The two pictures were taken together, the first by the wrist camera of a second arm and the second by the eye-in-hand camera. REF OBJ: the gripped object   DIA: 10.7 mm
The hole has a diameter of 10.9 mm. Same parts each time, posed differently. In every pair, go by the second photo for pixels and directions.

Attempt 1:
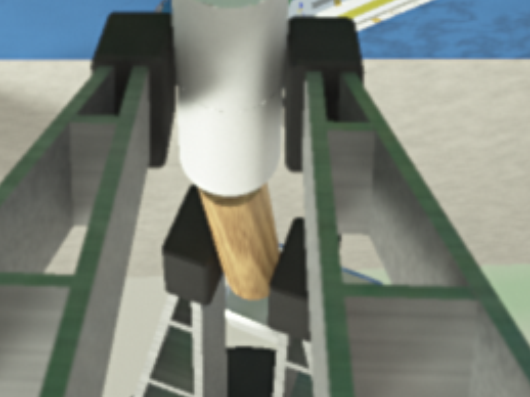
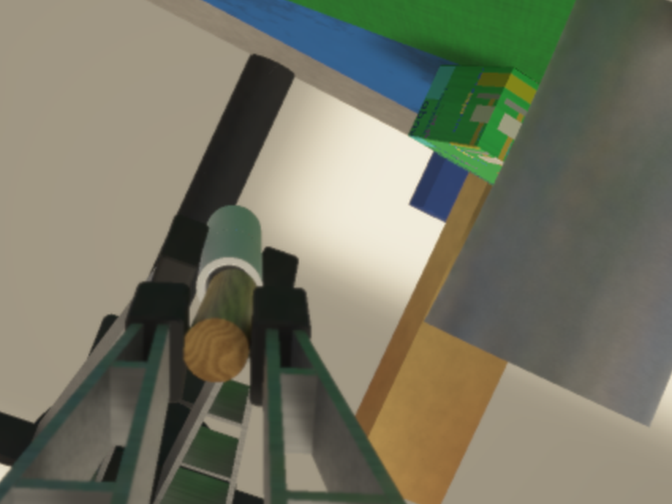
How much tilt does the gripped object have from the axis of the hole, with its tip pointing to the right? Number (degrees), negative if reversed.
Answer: 3

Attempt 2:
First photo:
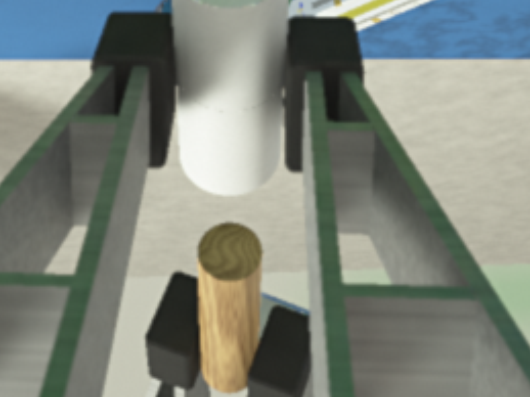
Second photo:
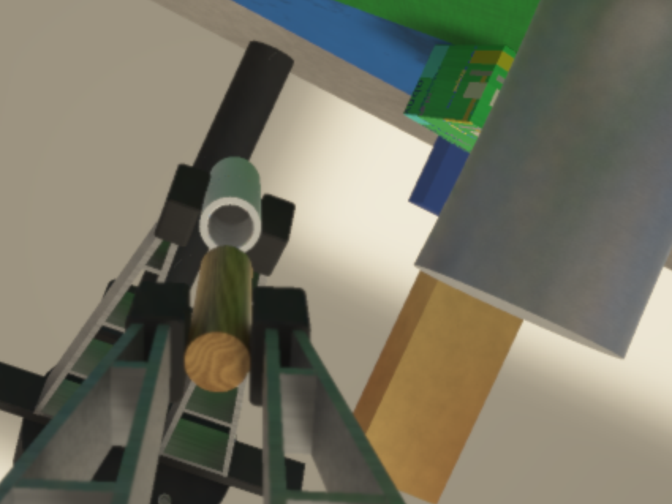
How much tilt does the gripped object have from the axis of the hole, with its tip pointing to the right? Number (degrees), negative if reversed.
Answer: 0

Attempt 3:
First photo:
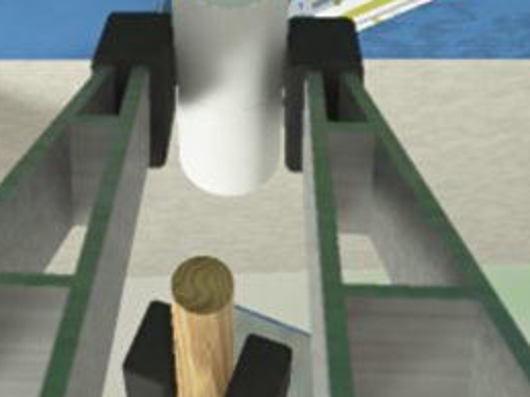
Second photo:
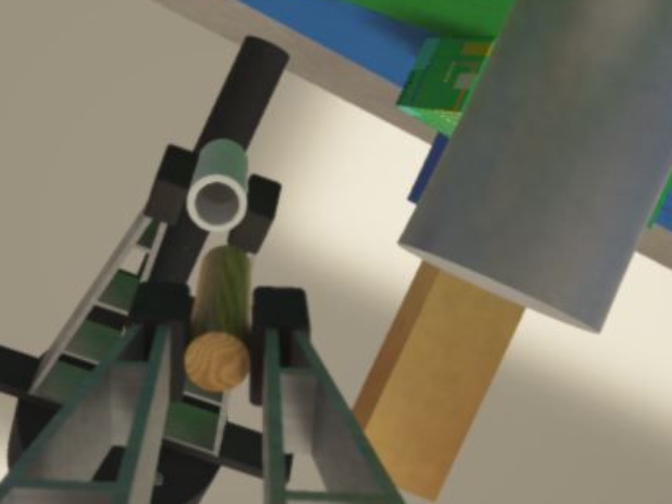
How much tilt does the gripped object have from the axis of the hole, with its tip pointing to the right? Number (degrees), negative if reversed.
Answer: 0
